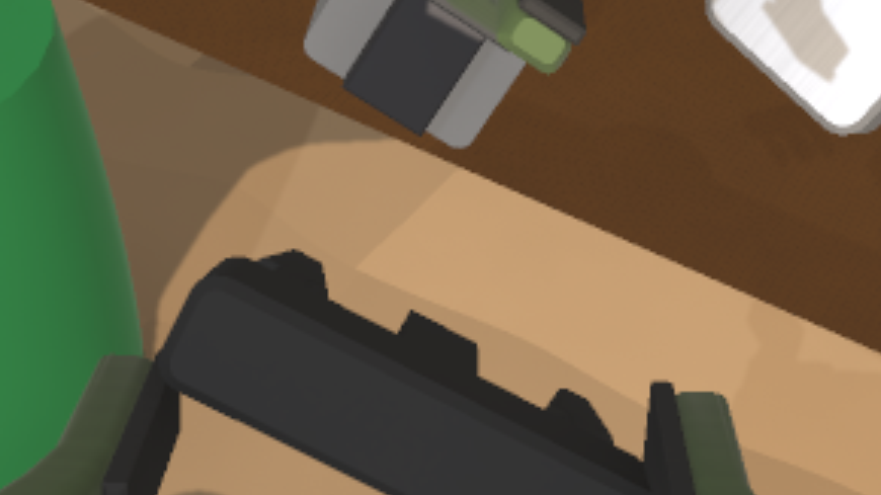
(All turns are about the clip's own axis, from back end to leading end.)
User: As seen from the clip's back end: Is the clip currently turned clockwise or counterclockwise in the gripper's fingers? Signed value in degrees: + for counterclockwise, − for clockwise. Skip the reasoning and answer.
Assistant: -24
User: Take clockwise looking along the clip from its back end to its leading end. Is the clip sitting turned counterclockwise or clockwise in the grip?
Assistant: clockwise
